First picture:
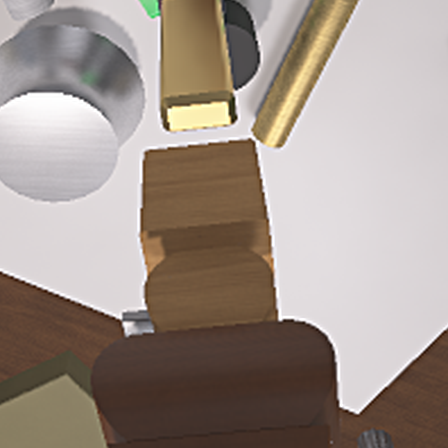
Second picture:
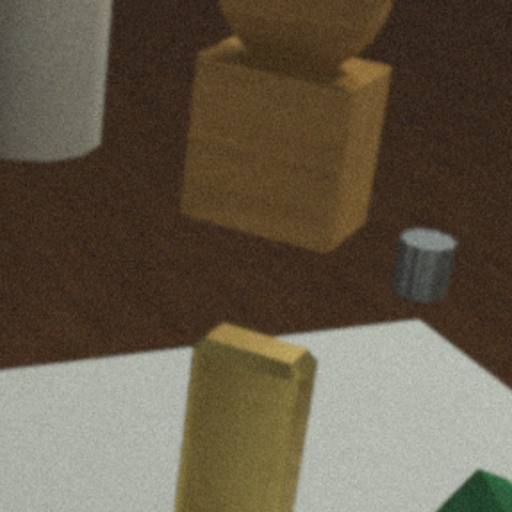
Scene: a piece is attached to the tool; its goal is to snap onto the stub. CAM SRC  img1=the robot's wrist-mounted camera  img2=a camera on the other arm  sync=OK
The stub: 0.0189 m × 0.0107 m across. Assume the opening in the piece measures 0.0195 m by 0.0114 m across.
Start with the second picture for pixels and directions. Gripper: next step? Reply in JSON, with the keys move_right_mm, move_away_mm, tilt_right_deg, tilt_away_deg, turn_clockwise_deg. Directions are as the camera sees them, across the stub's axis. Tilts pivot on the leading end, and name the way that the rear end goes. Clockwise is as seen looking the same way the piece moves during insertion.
{"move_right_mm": 0.2, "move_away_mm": 0.1, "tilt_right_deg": 0, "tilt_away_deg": 0, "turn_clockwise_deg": 0}

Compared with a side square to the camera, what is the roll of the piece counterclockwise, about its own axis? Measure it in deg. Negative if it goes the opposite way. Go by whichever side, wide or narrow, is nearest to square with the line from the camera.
-21
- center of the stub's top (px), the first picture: x=198, y=116
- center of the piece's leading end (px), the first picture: x=202, y=172
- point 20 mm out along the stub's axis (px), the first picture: x=202, y=170
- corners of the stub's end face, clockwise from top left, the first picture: x=166, y=108, x=227, y=101, x=230, y=124, x=170, y=130
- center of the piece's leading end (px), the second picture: x=273, y=218
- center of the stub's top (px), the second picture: x=256, y=342
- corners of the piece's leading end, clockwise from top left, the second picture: x=177, y=213, x=223, y=184, x=367, y=222, x=327, y=254
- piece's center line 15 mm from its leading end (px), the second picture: x=286, y=120
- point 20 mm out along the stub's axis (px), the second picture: x=273, y=222
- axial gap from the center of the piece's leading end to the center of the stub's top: 21 mm
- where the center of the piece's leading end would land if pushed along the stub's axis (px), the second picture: x=255, y=342
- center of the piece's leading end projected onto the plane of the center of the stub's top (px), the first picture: x=199, y=115

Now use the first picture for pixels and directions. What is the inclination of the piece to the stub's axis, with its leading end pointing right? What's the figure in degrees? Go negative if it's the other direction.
0
